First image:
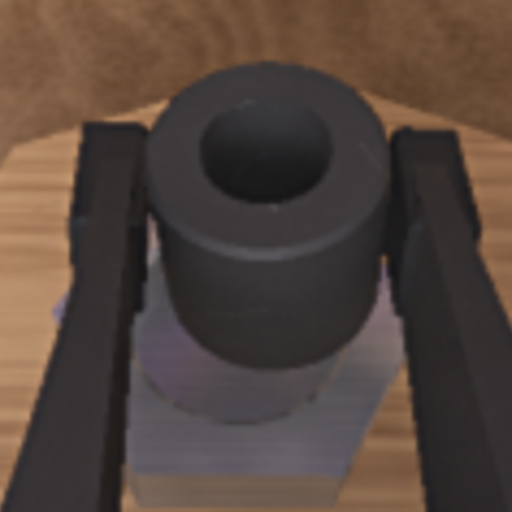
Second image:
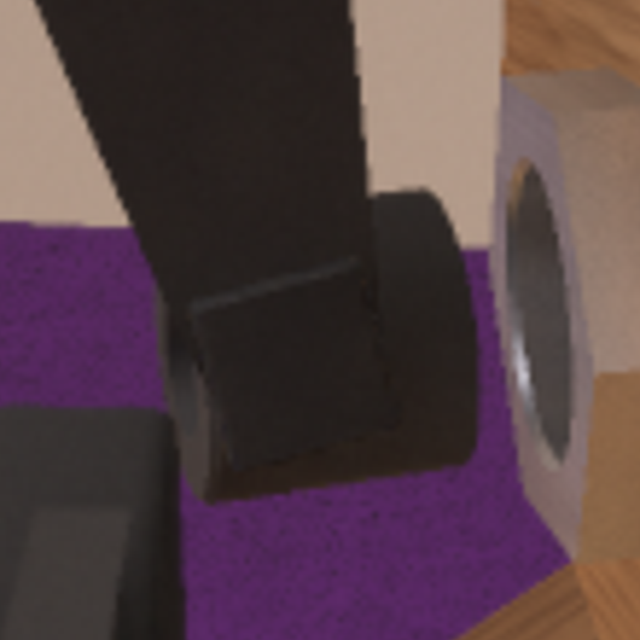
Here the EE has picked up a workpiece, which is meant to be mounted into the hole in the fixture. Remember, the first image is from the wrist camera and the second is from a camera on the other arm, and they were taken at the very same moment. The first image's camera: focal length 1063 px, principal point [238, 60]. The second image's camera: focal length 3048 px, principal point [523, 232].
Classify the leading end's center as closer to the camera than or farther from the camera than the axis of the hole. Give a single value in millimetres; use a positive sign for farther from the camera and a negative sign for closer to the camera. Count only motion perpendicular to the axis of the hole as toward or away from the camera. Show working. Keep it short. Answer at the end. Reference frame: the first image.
The first image: leading end at [273, 270], hole at [237, 313]
The second image: leading end at [440, 327], hole at [537, 314]
Let g be the gap along the axis, d the offset away from the first image's camera, and s the offset to the right in the first image
s ≈ 4.4 mm
In the first image it looks 6.2 mm out along the axis: 0.47 g + 0.88 d - 0.03 s = 6.2
In the second image it looks 10.4 mm out along the axis: 0.98 g + 0.06 d + 0.18 s = 10.4
Solving: g = 9.7 mm, d = 2.0 mm
Answer: +2.0
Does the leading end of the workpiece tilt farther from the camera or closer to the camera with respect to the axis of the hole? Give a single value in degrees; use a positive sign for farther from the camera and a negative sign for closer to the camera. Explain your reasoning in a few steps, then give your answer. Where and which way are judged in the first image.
If it were straight, the workpiece would be seen about 30° from end-on
It's seen about 31° from end-on
Its rear end leans 31 - 30 = 1° farther from the camera, so its leading end points closer to the camera
Answer: -1
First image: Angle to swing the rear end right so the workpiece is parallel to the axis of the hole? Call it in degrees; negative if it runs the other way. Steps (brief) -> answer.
Leading end at [273, 270]
20 mm back along its center line: [268, 187]
If it were straight, that would be at [283, 189]
The difference has a component of 15.4 px left
At about 7.95 px/mm, that's 15.4 / 7.95 = 1.9 mm
Its rear end leans asin(1.9 / 20) = 5° that way, so its leading end points right
Answer: +5
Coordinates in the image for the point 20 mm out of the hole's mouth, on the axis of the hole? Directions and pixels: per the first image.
[244, 240]
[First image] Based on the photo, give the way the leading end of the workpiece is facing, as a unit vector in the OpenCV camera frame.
[0.05, 0.67, 0.74]
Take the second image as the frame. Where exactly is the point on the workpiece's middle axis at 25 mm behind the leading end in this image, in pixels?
[209, 359]
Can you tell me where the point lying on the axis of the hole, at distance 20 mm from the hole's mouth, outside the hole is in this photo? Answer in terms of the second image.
[349, 332]
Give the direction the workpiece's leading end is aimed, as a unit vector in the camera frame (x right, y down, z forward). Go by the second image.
[0.95, -0.13, 0.27]
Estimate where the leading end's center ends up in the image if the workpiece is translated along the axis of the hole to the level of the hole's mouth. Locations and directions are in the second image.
[529, 318]
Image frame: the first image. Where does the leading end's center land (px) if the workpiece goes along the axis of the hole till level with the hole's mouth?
[268, 304]
